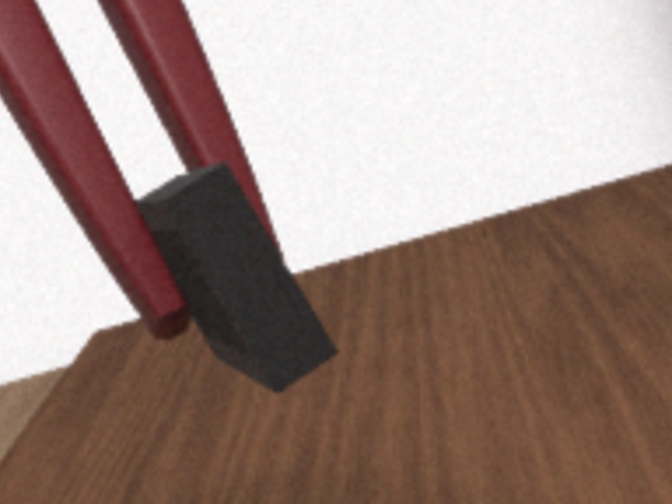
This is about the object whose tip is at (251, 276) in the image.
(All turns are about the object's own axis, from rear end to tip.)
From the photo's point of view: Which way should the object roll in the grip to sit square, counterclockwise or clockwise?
Clockwise
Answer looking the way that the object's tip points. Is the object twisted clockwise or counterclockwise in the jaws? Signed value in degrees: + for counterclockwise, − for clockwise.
-8
